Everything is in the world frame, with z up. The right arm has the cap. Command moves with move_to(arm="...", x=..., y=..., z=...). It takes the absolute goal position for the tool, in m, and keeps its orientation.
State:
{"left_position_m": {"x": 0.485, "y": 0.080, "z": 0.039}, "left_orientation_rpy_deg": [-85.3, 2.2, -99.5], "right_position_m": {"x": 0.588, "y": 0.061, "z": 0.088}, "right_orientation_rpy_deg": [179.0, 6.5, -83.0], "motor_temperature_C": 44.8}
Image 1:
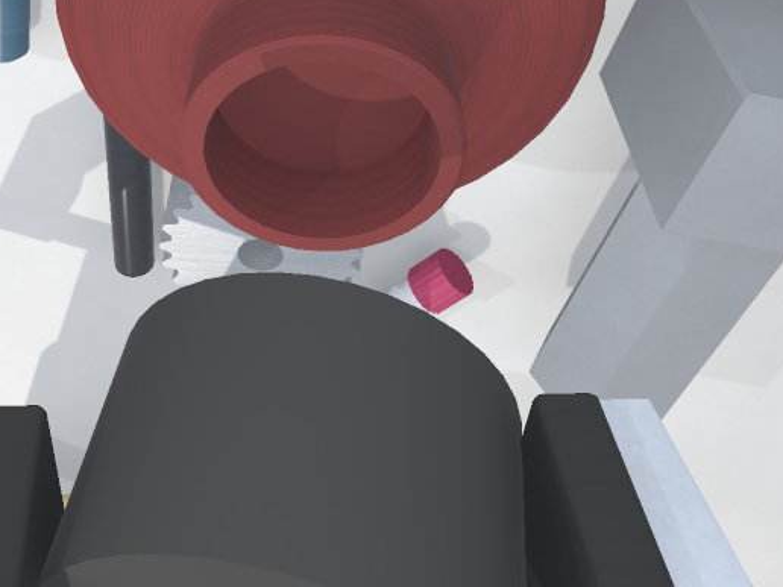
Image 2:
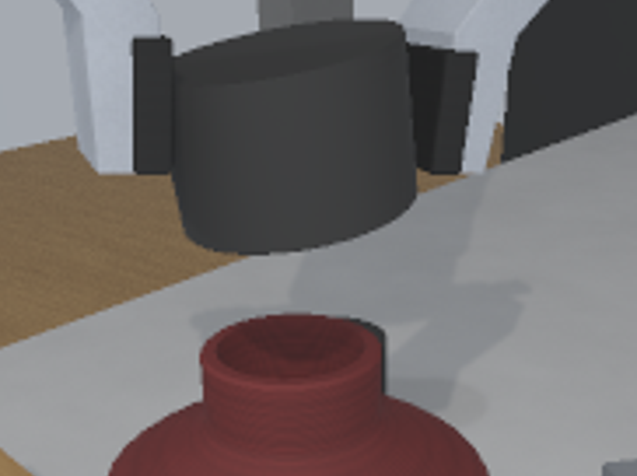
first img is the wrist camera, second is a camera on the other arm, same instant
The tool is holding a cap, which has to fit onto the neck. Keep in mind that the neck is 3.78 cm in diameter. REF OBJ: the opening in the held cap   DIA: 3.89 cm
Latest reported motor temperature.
44.8 C
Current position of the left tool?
{"x": 0.485, "y": 0.080, "z": 0.039}
